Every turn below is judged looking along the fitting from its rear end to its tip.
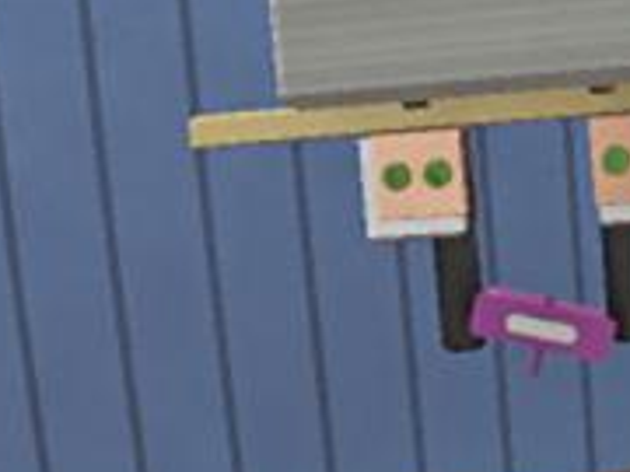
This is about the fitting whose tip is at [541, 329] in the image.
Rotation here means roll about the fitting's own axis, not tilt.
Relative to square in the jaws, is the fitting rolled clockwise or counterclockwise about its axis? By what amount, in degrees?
Counterclockwise, 15.6 degrees
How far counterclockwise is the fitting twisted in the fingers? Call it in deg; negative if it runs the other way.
15.6
